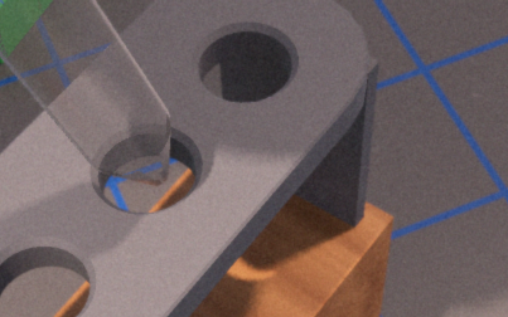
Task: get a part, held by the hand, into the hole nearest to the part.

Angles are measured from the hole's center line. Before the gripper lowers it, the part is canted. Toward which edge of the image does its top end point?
Left
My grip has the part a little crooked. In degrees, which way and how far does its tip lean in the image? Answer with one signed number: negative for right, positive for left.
-16°
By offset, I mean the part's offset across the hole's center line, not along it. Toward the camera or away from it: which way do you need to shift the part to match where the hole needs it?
Away
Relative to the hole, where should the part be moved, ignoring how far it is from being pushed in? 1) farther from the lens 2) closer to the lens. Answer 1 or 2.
1
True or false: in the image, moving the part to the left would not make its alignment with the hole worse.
True
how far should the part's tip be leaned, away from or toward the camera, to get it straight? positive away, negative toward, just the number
-3°
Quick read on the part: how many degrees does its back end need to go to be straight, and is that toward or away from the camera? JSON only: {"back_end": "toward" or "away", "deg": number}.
{"back_end": "away", "deg": 3}
